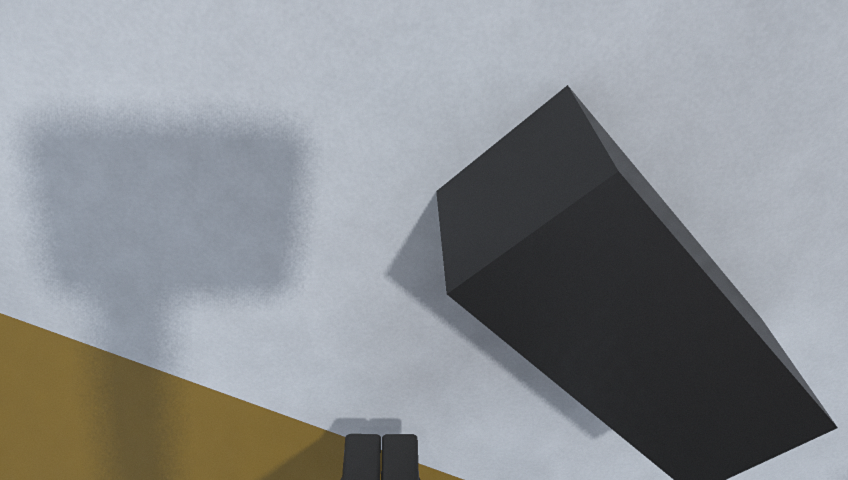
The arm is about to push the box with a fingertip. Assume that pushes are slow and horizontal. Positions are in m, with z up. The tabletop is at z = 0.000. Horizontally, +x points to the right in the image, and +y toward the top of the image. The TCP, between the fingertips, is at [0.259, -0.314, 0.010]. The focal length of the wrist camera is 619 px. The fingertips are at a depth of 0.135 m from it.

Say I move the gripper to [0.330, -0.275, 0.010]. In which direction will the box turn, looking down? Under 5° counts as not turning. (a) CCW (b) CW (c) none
a
